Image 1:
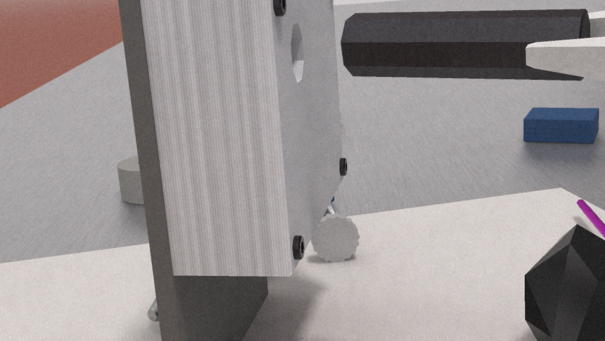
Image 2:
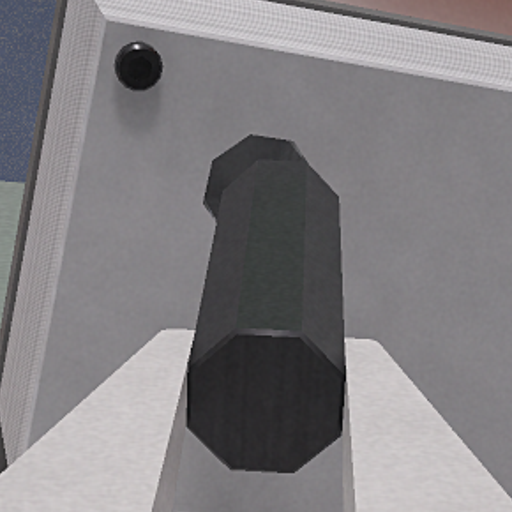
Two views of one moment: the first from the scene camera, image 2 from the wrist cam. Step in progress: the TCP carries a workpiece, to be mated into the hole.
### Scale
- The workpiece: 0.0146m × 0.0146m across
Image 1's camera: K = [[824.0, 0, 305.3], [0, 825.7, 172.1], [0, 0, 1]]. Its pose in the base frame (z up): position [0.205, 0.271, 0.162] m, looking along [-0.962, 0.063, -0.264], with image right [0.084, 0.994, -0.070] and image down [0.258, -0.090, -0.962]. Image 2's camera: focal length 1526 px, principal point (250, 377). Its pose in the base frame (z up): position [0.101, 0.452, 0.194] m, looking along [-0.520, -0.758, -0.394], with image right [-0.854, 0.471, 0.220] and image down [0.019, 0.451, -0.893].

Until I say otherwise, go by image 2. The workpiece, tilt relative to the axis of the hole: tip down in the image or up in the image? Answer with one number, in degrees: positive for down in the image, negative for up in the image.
+3
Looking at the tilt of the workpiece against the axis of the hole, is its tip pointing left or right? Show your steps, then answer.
Tip at (279, 215)
50 mm back along its center line: (267, 376)
If it were straight, that would be at (400, 392)
The difference has a component of 129.7 px left
At about 9.97 px/mm, that's 129.7 / 9.97 = 13.0 mm
Its rear end leans asin(13.0 / 50) = 15° that way, so its tip points right
Final answer: Right
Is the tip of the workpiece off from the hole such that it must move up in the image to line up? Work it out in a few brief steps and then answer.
Tip at (279, 215), hole at (259, 189)
Gap along the axis ≈ 14.6 mm
Pushed straight in, it lands at (254, 178)
Its miss has a component of 12.0 px up in the image
Scale that way ≈ 7.03 px/mm
Offset = 12.0 / 7.03 = 1.7 mm
Final answer: No
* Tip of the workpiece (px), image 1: (352, 44)
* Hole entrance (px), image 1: (297, 52)
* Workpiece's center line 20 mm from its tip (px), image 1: (428, 44)
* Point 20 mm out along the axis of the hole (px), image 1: (374, 49)
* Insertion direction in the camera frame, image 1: [-0.98, 0.02, 0.20]
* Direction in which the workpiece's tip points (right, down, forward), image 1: [-0.89, -0.07, 0.44]
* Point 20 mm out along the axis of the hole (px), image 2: (296, 243)
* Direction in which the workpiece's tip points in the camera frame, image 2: [0.04, -0.41, 0.91]
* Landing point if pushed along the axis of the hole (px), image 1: (296, 47)
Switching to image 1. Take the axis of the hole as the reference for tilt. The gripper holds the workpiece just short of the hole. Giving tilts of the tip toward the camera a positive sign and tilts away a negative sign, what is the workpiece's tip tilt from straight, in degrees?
-15°
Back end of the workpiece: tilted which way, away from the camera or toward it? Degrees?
Toward the camera, 15°
